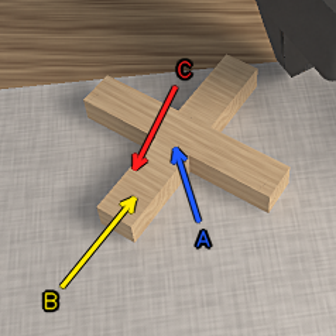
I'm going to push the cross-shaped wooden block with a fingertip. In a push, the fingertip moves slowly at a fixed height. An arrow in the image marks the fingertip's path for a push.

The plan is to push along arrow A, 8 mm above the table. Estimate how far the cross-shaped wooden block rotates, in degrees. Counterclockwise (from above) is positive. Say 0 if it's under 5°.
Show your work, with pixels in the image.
The push goes from [198, 220] to [175, 149].
In the image, it goes mostly up.
The center of mass is at [184, 141].
The push's line passes left of the center of mass.
Pushing up, left of the center of mass, turns it clockwise.
Answer: -17
